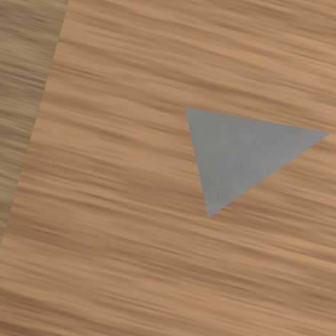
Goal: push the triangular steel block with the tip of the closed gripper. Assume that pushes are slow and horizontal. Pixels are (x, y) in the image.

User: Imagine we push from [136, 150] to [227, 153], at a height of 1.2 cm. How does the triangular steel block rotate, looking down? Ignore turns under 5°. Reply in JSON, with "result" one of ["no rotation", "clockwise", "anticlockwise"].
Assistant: {"result": "no rotation"}
